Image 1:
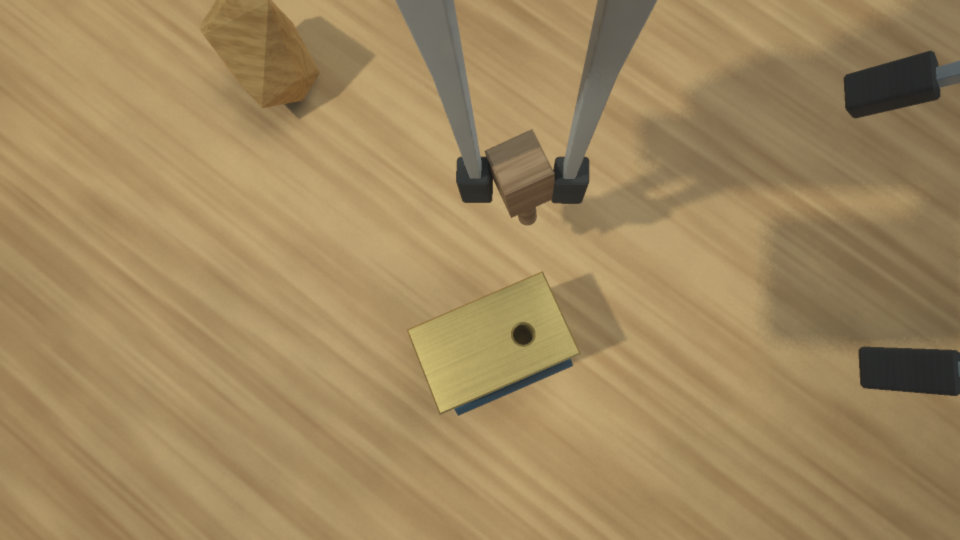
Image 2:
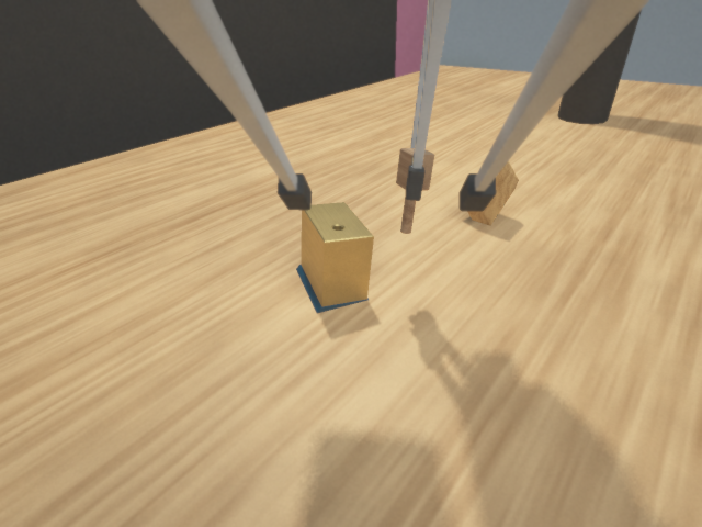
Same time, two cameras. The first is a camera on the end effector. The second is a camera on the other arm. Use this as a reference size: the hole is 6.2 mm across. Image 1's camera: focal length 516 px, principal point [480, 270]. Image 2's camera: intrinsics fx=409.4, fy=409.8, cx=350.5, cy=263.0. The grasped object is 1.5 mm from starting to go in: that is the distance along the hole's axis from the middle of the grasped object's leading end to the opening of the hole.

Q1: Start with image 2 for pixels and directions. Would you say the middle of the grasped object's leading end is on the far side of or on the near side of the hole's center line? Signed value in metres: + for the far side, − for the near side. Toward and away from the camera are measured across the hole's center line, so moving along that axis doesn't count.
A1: 0.000
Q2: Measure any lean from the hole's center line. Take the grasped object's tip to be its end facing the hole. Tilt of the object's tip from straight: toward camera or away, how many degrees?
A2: Toward, 4°
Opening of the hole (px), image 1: [523, 334]
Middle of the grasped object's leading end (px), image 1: [527, 217]
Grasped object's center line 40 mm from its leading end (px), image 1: [519, 165]
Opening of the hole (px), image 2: [338, 227]
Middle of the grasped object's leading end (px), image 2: [405, 231]
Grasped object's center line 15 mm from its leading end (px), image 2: [409, 205]
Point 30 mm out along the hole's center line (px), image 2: [341, 173]
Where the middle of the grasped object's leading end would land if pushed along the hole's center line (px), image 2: [405, 234]
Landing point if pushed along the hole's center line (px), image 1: [527, 218]
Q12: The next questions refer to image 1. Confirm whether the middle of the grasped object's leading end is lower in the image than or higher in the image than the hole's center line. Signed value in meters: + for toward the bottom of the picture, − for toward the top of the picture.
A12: -0.036
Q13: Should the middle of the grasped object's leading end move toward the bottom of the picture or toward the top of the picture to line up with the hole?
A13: Down
